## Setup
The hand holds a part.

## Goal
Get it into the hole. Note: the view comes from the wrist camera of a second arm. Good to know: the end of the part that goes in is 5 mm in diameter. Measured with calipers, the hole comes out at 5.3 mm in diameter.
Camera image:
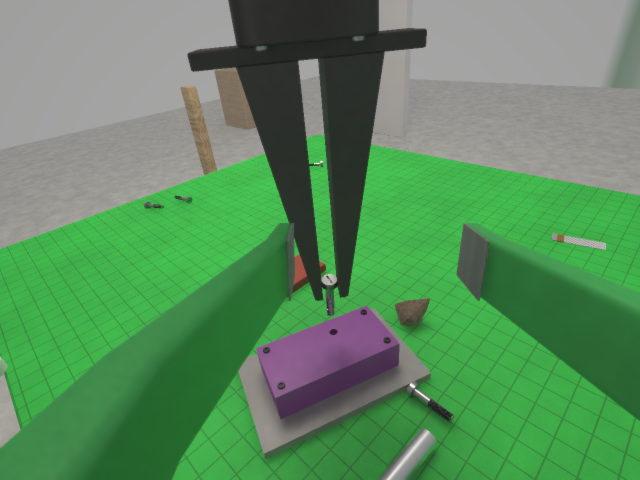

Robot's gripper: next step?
Swing the part's top 2 deg left and 7 deg to the far side, pivoting on its lower end. Move the part 0.7 mm right and 6.9 mm to the far side. Then slide it straight in.
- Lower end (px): (330, 313)
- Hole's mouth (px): (333, 331)
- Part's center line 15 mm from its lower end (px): (329, 296)
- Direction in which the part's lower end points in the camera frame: [0.04, 0.77, 0.64]
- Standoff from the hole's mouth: 23.0 mm
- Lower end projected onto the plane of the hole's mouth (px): (333, 340)
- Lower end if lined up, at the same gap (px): (331, 305)
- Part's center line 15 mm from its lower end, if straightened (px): (328, 293)
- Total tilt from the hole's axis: 8 deg
